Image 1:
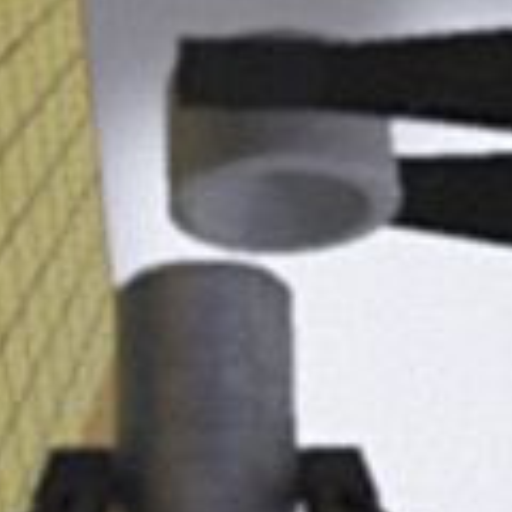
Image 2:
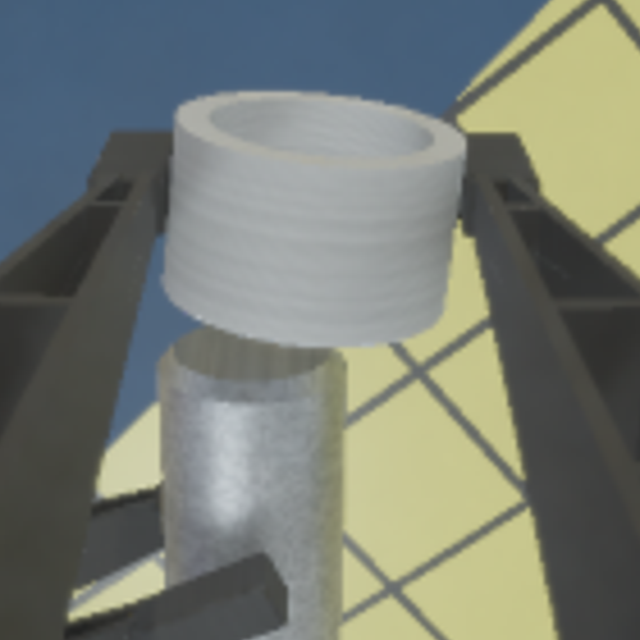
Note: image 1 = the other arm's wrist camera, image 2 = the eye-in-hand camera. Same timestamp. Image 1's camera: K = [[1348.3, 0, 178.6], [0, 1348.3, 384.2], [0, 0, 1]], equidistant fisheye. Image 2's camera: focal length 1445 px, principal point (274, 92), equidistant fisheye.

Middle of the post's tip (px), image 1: (204, 279)
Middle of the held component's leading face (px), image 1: (282, 211)
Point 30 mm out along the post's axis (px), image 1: (201, 69)
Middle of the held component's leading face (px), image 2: (303, 293)
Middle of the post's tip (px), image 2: (252, 349)
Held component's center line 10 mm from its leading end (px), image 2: (312, 208)
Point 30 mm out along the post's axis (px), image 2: (250, 110)
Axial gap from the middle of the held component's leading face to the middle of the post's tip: 11.6 mm
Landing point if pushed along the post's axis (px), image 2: (303, 386)
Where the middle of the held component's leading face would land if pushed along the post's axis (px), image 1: (284, 292)
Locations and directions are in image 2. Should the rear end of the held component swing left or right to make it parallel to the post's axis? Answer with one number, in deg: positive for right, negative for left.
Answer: -5
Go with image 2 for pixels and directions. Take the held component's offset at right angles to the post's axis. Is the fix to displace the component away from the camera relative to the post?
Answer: Yes
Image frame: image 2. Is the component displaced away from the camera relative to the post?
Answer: No
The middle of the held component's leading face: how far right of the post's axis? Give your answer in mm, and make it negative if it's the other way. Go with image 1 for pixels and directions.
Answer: 10.6
